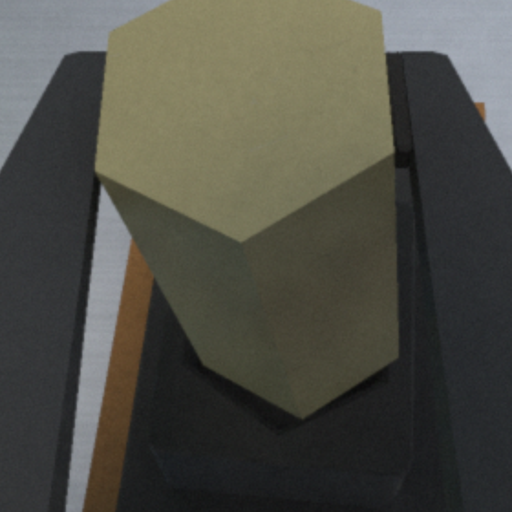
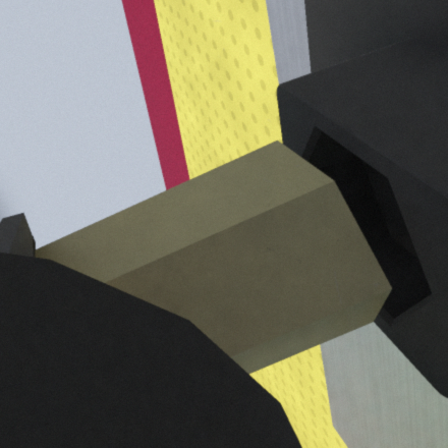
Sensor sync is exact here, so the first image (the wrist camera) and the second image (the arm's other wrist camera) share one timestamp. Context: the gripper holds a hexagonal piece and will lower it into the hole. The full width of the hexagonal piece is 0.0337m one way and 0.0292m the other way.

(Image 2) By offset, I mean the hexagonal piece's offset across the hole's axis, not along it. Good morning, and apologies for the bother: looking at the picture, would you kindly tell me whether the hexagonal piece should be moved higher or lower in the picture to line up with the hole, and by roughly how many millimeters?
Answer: Lower, by 1.0 mm
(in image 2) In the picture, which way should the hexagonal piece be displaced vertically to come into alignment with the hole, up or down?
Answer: Down
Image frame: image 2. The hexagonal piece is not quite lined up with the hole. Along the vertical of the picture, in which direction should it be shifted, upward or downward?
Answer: Downward
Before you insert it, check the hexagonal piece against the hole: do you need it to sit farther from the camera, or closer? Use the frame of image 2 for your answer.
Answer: Farther
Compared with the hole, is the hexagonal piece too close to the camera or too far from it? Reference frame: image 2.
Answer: Too close
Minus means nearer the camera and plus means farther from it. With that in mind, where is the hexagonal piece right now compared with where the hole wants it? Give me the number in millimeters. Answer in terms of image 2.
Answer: -1.1 mm
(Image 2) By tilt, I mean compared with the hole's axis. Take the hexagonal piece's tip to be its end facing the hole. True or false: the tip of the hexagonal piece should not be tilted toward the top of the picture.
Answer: True
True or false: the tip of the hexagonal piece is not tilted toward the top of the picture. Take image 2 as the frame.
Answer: False
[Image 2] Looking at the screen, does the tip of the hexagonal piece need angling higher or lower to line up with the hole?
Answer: Lower
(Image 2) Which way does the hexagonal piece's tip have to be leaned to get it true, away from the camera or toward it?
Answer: Away
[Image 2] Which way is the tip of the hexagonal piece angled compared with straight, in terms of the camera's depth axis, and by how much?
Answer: Toward the camera, 4°
